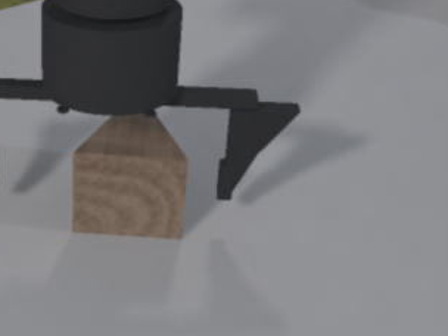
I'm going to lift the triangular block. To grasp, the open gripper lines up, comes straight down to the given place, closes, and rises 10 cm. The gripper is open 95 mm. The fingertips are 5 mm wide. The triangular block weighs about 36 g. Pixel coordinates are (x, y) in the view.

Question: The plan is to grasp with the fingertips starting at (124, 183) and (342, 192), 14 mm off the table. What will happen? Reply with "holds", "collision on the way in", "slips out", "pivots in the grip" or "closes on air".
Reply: collision on the way in
